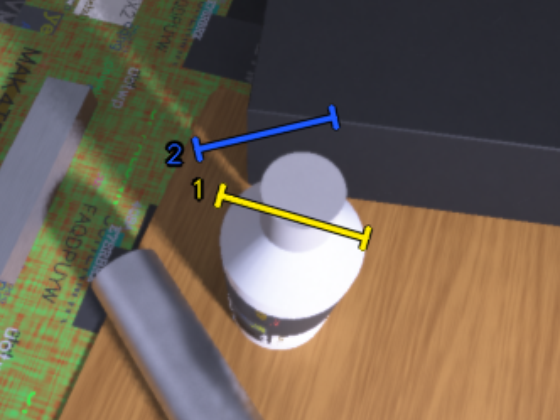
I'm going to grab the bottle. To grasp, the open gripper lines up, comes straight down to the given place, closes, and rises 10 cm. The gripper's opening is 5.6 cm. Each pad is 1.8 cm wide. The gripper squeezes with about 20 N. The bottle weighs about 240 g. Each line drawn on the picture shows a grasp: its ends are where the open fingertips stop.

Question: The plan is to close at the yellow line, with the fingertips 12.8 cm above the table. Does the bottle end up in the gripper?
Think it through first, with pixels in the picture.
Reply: Open fingertips: (220, 195) and (365, 238)
Way in: clear.
The fingers overlap it by 2.2 cm from their tips.
Width at the pads: 2.7 cm
Once gripped, the pads press on it head-on.
Weight: about 240 g
Center of mass: (285, 270), 0.1 cm horizontally from the middle of where it's gripped
The pads can hold that.
Answer: Yes.
